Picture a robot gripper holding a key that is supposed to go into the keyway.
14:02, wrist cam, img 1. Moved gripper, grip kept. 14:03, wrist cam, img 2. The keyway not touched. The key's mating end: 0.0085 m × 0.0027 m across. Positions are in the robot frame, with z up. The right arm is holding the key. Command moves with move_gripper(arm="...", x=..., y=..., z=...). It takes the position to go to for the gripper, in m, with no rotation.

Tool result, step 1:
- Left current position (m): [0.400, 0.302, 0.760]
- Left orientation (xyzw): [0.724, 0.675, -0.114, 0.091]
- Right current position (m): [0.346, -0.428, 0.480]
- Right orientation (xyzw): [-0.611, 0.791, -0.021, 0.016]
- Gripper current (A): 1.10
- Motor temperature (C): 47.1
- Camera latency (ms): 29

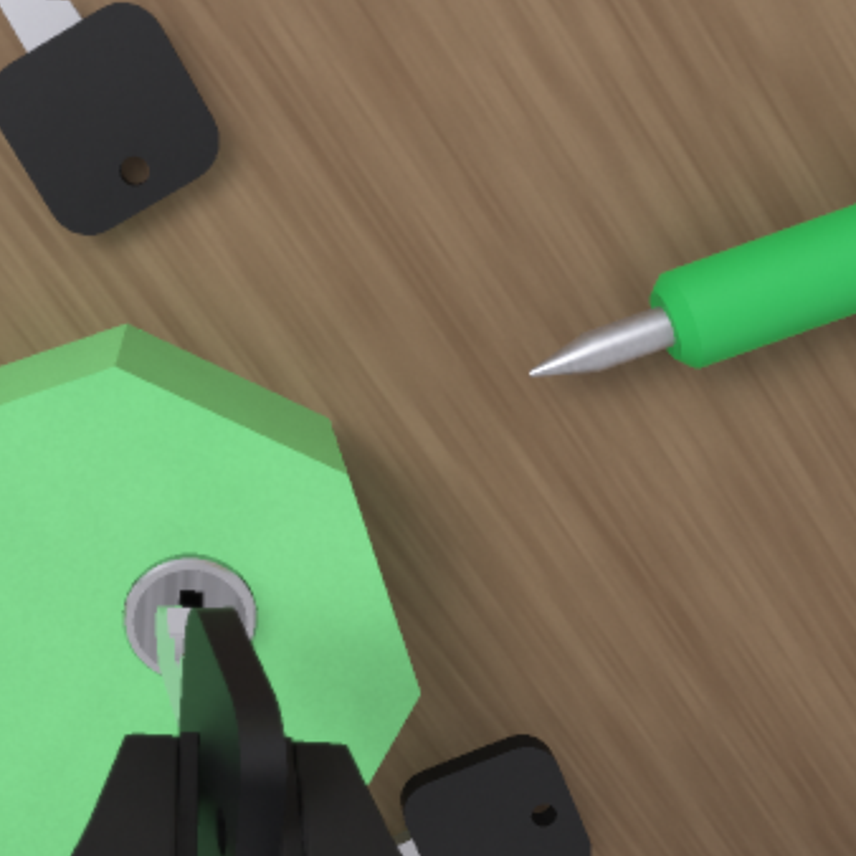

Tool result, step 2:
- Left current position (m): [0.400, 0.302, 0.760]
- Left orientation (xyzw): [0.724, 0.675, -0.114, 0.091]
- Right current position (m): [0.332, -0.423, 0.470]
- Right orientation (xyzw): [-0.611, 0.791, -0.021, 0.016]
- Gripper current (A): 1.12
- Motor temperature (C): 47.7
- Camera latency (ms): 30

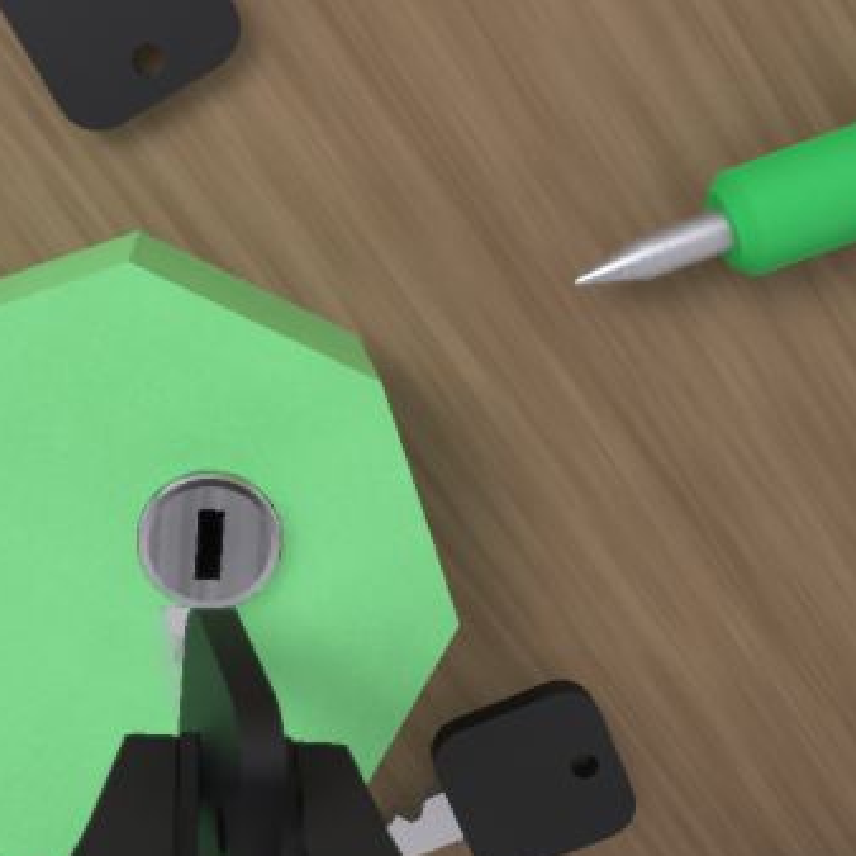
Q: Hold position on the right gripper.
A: move_gripper(arm="right", x=0.332, y=-0.423, z=0.470)
